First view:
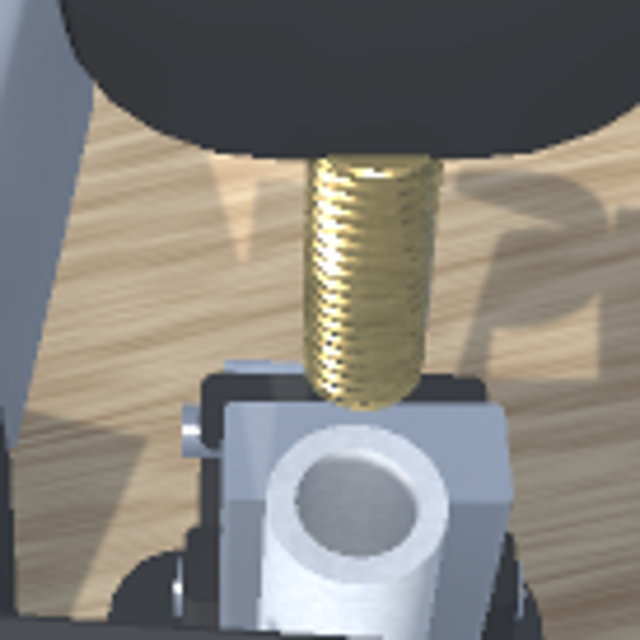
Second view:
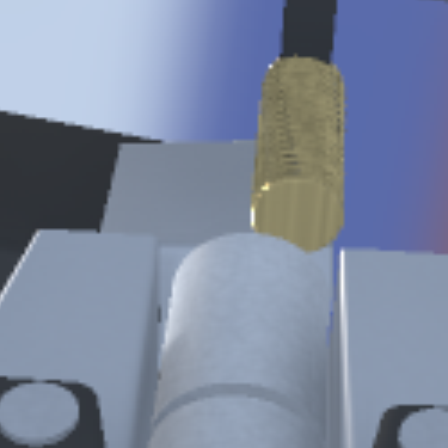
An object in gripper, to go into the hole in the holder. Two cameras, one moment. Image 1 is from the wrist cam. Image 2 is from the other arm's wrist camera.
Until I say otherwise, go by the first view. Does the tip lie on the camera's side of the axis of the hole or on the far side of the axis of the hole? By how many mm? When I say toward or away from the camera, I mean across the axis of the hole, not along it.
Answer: far side, 3.2 mm

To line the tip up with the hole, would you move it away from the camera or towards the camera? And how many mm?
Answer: towards, 3.2 mm

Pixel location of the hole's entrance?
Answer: [357, 501]

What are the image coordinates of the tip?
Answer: [363, 363]

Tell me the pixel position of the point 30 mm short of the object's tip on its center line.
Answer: [382, 23]

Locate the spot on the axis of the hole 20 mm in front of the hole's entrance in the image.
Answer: [378, 313]

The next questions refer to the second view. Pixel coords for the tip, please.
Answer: [296, 218]

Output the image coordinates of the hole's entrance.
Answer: [250, 295]

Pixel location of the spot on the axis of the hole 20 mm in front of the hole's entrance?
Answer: [263, 151]

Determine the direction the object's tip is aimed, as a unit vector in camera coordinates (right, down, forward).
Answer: [-0.08, 0.62, -0.78]

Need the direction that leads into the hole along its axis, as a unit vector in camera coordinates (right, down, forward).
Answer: [-0.08, 0.65, -0.76]

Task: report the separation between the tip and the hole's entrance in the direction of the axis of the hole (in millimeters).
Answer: 10.8 mm

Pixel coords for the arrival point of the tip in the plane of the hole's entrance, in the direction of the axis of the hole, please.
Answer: [292, 300]

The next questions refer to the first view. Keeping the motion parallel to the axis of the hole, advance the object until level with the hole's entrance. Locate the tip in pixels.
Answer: [352, 459]
